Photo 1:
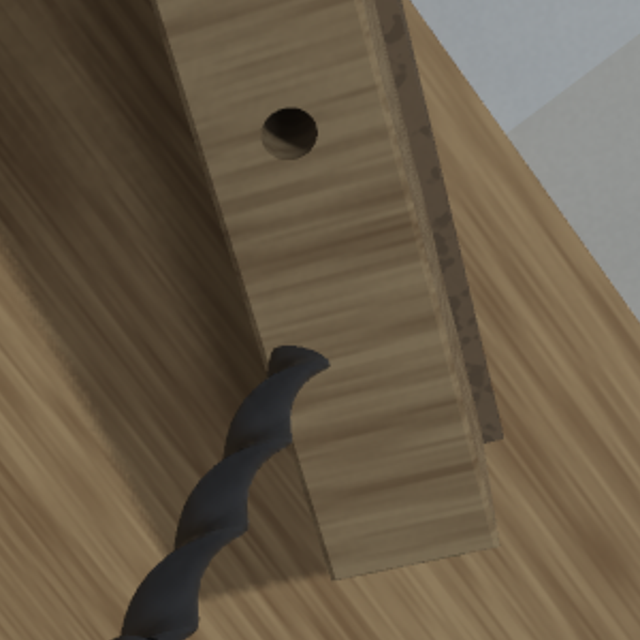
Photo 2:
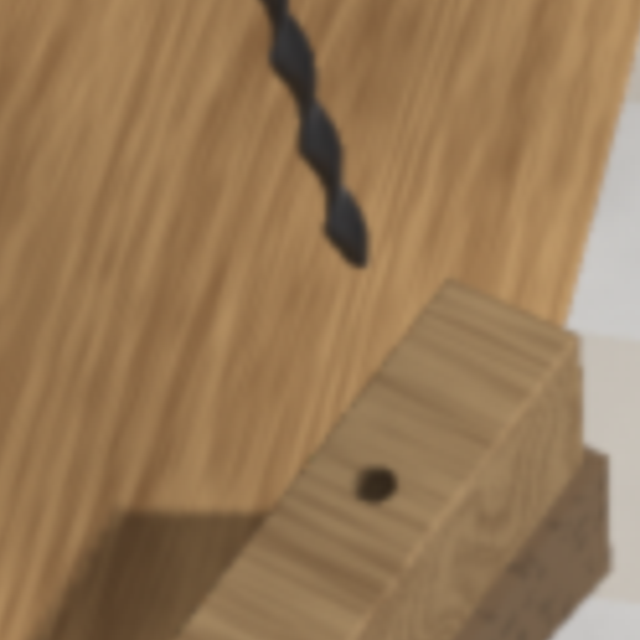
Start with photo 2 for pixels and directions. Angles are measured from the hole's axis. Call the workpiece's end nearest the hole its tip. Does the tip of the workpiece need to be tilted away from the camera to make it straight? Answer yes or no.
yes

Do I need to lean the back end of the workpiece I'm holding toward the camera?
Yes.

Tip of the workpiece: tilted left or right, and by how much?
Right by 10°

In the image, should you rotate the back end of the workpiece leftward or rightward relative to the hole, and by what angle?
Rightward, 10°

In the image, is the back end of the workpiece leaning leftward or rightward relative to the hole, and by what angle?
Leftward, 10°

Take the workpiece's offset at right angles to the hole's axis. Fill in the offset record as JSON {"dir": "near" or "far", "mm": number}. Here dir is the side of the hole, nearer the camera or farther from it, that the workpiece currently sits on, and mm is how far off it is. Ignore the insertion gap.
{"dir": "near", "mm": 1}

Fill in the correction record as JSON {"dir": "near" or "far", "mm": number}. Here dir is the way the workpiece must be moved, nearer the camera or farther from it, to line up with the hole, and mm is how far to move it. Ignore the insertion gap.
{"dir": "far", "mm": 1}
